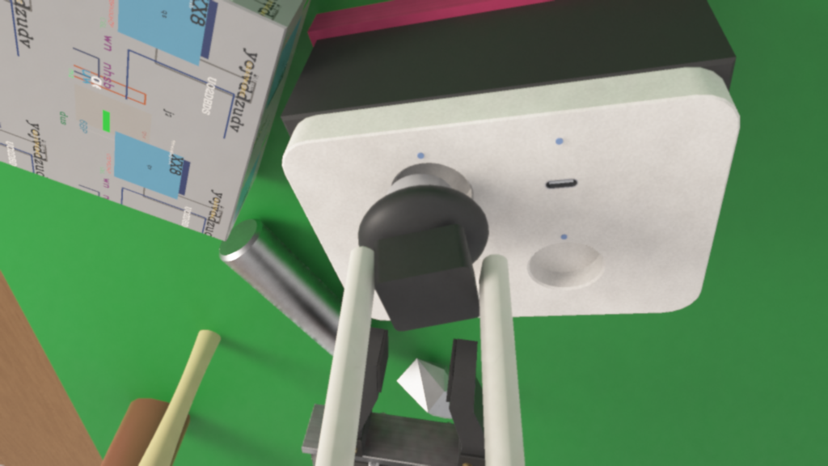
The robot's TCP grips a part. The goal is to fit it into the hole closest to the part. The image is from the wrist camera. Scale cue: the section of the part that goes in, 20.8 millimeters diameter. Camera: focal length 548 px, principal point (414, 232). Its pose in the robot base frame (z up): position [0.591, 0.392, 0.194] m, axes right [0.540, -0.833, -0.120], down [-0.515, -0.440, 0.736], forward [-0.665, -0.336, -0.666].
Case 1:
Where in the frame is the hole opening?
(431, 194)

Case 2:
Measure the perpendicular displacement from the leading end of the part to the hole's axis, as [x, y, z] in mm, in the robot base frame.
[1.8, -3.0, 0.0]

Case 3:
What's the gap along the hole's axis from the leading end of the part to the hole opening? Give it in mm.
2 mm

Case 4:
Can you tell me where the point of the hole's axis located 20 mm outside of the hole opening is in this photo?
(424, 245)

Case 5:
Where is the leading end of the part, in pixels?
(419, 198)

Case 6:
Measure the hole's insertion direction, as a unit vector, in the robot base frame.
[0.00, 0.00, -1.00]

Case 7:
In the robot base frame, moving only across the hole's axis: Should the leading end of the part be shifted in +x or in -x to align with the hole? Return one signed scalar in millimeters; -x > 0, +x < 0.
-2

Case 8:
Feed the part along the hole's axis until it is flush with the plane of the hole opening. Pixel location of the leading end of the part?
(420, 193)

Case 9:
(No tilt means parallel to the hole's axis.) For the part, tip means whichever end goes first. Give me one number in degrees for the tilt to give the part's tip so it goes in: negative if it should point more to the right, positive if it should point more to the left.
-11°

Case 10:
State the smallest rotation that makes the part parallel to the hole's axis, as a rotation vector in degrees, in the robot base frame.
[-9, -5, 0]

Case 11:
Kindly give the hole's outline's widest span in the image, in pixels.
79

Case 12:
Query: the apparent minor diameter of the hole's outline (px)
57

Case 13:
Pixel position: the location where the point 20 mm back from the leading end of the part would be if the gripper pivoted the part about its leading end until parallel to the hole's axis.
(411, 249)

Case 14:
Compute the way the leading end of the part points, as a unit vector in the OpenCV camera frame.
[-0.07, -0.75, 0.66]
